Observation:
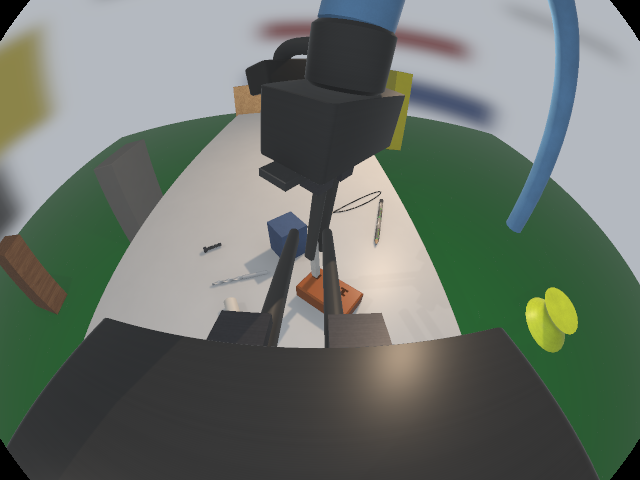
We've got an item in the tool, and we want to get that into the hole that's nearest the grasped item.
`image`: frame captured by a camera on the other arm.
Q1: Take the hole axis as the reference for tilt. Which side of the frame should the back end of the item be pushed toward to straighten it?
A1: Right

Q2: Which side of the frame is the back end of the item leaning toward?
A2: Left

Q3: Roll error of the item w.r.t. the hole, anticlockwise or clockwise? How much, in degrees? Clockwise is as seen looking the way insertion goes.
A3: Can't tell exactly from this view: probably between 9° clockwise and 42° anticlockwise. I'd look again from closer, or from another side.

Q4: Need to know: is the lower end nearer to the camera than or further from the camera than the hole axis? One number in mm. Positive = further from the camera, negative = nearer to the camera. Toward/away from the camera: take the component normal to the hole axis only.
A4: -1

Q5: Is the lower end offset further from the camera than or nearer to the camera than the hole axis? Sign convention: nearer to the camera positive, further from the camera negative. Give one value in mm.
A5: +1

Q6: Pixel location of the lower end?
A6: [316, 274]

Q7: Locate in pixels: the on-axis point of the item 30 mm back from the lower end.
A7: [314, 259]

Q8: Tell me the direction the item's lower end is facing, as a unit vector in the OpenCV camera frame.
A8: [0.04, 0.67, 0.74]

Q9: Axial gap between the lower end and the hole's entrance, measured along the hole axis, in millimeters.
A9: 3 mm

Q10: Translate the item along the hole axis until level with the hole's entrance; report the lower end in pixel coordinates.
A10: [316, 276]
